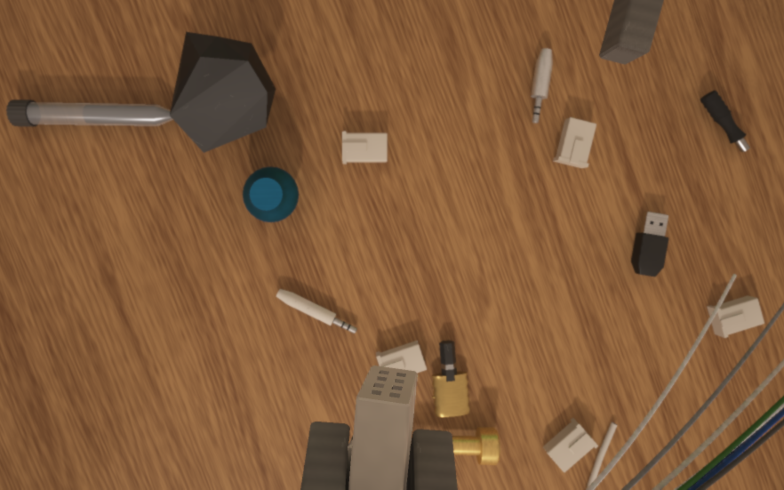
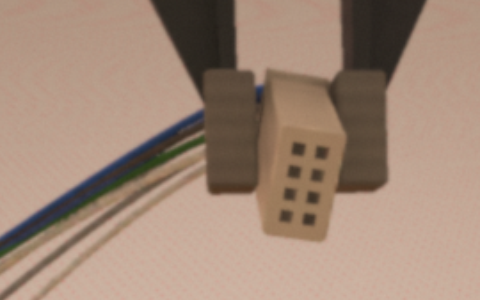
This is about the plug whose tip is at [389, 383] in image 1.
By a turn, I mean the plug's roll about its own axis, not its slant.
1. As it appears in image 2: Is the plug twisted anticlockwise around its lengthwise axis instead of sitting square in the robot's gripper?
no
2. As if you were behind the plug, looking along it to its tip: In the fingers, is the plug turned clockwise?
no
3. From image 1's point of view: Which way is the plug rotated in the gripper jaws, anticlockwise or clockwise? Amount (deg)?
clockwise, 10°
